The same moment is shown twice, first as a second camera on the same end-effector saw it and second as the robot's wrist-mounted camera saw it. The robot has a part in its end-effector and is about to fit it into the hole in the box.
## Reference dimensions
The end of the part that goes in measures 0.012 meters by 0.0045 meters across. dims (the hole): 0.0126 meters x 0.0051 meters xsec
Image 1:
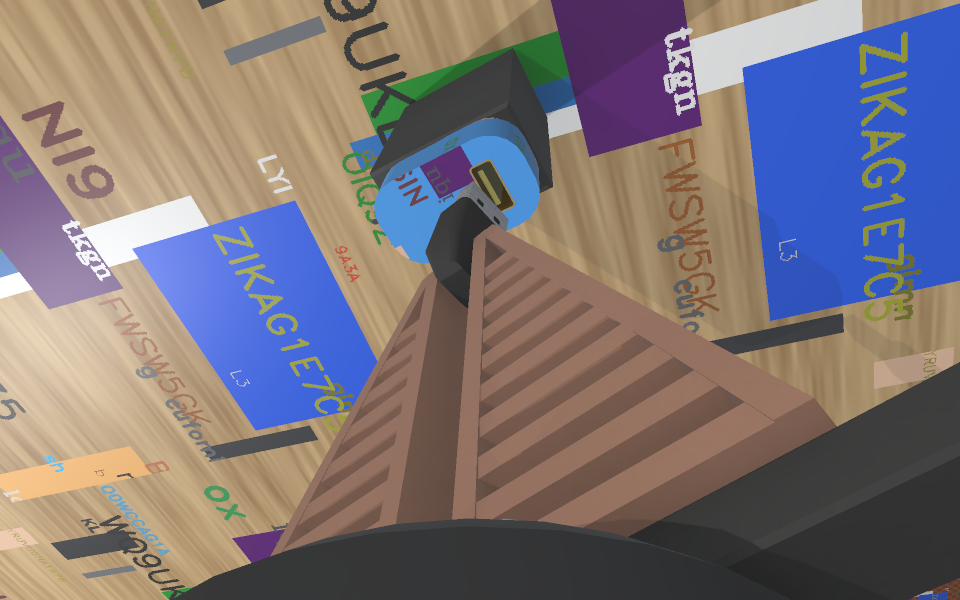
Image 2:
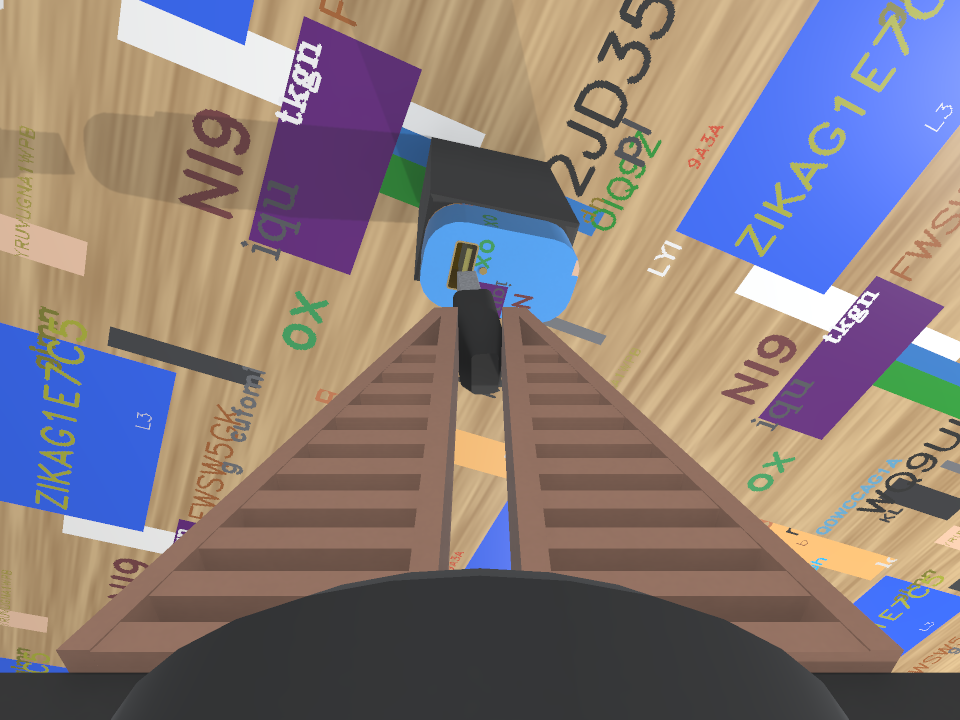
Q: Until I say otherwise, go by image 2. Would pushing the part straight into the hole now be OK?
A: No. Swing the part's rear end 3.8° to the left, pivoting on its tip. Roll it 12.9° clockwise, as seen from its rear end. Move the part 1 mm nearer to the camera. Then push it straight in.
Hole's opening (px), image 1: (492, 187)
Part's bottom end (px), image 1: (484, 205)
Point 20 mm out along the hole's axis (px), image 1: (488, 224)
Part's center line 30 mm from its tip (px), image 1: (463, 277)
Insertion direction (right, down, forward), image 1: [0.06, -0.54, 0.84]
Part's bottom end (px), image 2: (466, 293)
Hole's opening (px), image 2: (462, 266)
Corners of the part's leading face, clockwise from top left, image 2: (456, 271), (476, 270), (476, 314), (457, 315)
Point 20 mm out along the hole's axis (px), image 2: (465, 304)
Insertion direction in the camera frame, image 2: [-0.06, -0.55, 0.84]
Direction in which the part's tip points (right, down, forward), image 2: [-0.13, -0.57, 0.81]
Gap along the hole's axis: 12 mm
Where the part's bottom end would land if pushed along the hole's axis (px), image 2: (464, 271)
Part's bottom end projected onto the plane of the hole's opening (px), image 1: (486, 184)

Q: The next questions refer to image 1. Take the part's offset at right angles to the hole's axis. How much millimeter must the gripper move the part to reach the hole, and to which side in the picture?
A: 1 mm to the right

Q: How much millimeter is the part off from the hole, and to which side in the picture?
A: 1 mm to the left
